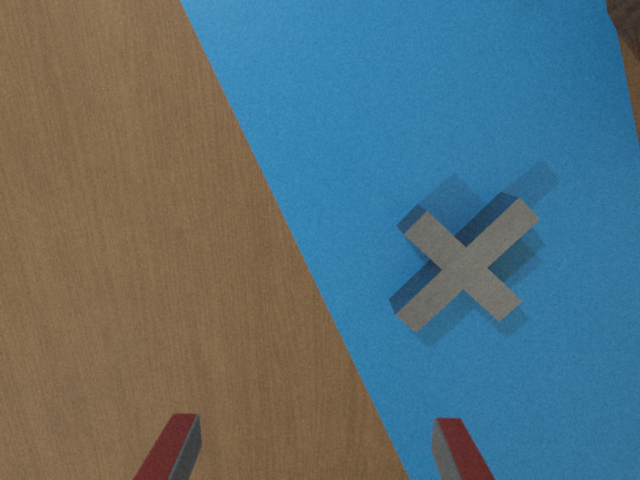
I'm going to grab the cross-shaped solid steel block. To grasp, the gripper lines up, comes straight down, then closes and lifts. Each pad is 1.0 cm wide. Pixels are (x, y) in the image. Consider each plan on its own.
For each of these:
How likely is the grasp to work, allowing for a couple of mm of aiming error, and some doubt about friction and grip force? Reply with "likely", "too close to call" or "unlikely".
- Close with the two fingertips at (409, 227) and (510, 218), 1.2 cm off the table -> unlikely
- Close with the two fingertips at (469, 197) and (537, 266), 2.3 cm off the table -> too close to call
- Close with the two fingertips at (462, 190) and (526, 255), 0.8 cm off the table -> likely
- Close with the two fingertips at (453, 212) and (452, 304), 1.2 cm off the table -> likely
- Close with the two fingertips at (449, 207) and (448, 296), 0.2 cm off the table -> likely
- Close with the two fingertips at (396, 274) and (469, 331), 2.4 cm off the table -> unlikely
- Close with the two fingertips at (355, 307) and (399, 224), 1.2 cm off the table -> unlikely
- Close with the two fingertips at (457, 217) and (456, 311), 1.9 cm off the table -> likely
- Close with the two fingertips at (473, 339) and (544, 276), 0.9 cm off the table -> unlikely
